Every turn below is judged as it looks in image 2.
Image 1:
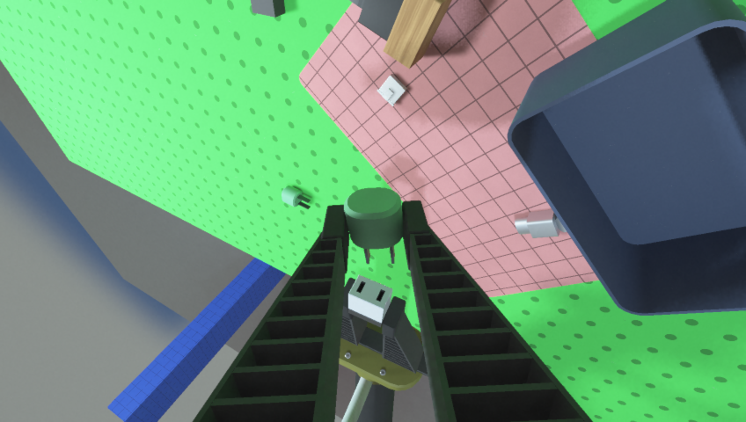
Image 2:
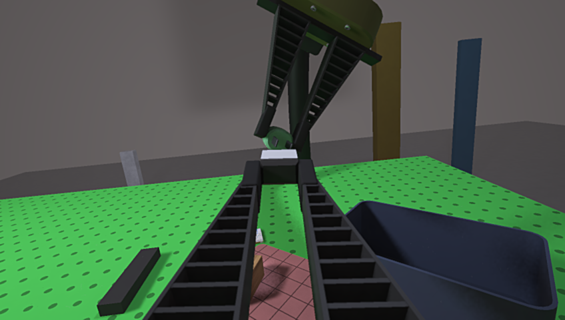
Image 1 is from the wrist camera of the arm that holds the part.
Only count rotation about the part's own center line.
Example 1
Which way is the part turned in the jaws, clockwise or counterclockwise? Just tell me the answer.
counterclockwise
